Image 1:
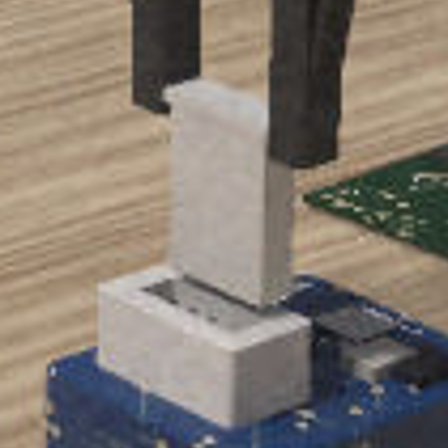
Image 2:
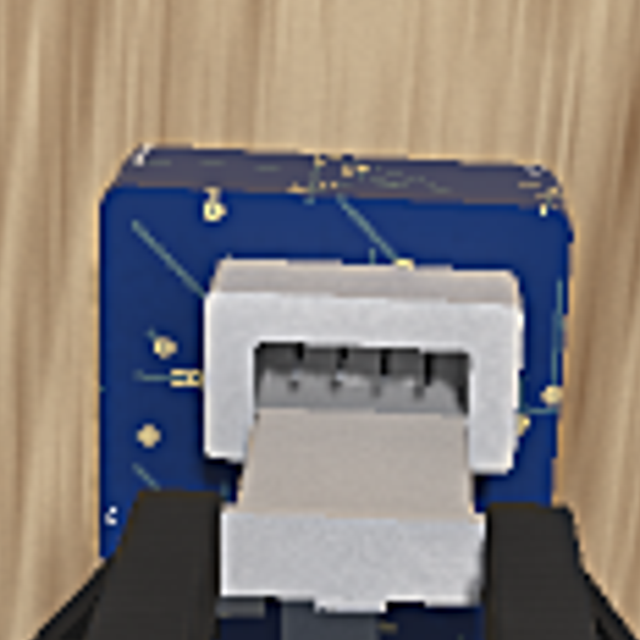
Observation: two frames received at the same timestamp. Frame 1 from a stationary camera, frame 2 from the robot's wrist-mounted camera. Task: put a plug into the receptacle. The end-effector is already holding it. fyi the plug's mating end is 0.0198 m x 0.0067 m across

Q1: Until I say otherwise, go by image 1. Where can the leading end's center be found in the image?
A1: x=229, y=282

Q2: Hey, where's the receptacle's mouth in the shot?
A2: x=202, y=304

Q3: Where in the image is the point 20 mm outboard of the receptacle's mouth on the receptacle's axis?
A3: x=205, y=179

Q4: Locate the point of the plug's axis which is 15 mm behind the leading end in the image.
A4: x=231, y=189

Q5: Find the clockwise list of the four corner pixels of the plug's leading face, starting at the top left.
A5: x=167, y=267, x=199, y=256, x=293, y=297, x=260, y=309

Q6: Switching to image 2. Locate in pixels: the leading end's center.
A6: x=360, y=444

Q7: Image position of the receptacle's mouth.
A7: x=361, y=382

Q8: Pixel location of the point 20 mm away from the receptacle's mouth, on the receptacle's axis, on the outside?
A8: x=355, y=452

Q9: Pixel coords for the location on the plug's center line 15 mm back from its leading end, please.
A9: x=356, y=500

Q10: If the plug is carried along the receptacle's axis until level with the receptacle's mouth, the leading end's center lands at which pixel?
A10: x=361, y=438

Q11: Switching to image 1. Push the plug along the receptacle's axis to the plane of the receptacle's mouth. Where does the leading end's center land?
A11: x=229, y=294

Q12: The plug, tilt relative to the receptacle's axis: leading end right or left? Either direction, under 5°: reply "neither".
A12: neither

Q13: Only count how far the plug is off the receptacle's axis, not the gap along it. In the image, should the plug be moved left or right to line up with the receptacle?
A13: Left

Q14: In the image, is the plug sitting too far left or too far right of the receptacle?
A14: Right

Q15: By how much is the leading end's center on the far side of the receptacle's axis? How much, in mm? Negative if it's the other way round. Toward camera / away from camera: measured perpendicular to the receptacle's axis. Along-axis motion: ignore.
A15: 3.9

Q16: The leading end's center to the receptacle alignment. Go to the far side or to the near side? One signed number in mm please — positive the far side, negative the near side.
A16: -3.9

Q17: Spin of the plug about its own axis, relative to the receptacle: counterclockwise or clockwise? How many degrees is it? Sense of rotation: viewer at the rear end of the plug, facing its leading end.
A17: 0°

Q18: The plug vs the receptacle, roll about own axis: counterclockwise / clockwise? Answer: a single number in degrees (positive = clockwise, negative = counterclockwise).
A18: 0
